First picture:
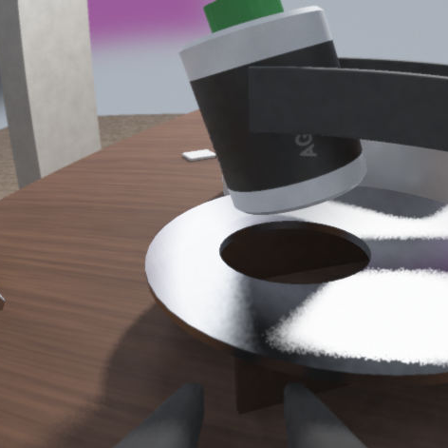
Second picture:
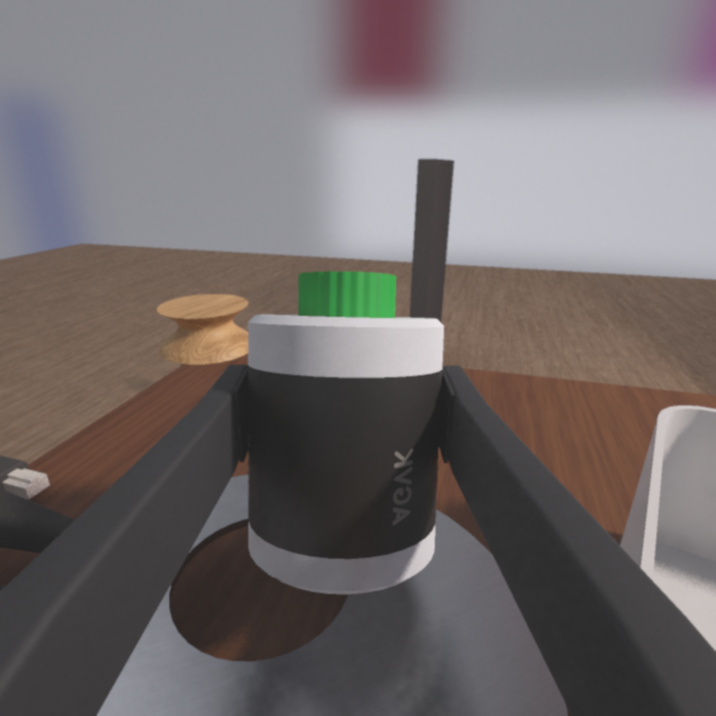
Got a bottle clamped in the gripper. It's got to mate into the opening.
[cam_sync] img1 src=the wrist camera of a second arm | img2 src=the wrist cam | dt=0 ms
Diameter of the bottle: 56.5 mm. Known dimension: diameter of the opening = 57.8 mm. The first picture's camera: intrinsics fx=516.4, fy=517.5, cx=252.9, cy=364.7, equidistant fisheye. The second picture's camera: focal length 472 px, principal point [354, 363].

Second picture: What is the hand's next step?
Swing the bottle's top 3° to the left and 17° toward the viewer, pivoting on its bottom. Shift the bottle 25.4 mm to the left and 5.7 mm away from the viewer. Then slide it straight in.
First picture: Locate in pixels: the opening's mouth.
[295, 248]
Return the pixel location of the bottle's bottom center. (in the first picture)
[300, 188]
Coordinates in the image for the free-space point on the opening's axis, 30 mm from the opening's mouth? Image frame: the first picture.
[297, 172]
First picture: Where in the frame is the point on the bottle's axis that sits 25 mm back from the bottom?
[283, 131]
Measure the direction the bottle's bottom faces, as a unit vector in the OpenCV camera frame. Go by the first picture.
[0.30, 0.78, 0.55]
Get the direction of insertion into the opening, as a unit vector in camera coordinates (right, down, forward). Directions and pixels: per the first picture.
[0.01, 0.79, 0.61]
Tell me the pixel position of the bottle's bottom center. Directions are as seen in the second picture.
[341, 543]
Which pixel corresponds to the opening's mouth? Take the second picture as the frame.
[262, 575]
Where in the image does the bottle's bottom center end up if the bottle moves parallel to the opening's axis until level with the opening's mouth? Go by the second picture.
[342, 580]
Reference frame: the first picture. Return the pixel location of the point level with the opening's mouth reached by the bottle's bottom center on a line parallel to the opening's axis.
[299, 223]
